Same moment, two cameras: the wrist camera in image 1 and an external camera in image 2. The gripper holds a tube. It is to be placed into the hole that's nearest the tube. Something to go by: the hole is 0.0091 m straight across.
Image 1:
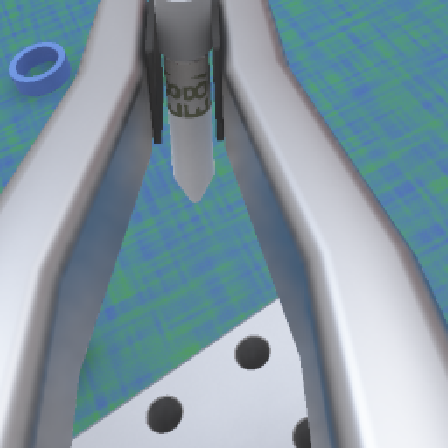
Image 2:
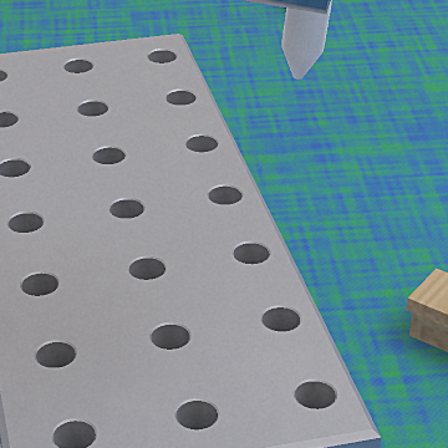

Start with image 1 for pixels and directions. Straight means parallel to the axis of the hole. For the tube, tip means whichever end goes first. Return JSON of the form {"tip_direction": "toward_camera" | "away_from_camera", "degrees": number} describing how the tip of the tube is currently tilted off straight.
{"tip_direction": "toward_camera", "degrees": 4.0}

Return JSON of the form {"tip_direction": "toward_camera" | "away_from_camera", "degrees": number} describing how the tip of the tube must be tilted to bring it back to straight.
{"tip_direction": "away_from_camera", "degrees": 4.0}
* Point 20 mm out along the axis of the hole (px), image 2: [284, 250]
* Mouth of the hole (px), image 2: [281, 318]

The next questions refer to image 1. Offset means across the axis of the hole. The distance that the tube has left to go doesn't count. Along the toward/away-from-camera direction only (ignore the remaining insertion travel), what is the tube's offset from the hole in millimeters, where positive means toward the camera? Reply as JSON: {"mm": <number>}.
{"mm": -1.1}
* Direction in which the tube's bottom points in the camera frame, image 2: [-0.06, 0.63, 0.77]
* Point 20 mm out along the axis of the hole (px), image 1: [238, 312]
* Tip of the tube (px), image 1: [195, 199]
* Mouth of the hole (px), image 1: [252, 352]

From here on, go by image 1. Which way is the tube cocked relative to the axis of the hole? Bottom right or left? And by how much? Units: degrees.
11.3 degrees left

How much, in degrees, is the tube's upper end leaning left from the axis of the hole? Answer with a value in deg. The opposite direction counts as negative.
-11.3
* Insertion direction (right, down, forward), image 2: [0.00, 0.78, 0.63]
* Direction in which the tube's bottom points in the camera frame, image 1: [0.02, 0.83, 0.56]
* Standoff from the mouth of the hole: 64.5 mm
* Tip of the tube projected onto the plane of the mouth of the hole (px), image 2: [285, 317]
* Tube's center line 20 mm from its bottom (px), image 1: [191, 127]
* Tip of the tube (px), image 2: [298, 75]
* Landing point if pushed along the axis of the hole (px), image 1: [249, 349]

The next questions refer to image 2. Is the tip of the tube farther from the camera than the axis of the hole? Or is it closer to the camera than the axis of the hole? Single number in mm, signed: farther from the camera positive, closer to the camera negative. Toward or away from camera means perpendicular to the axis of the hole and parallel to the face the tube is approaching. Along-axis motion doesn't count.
0.6
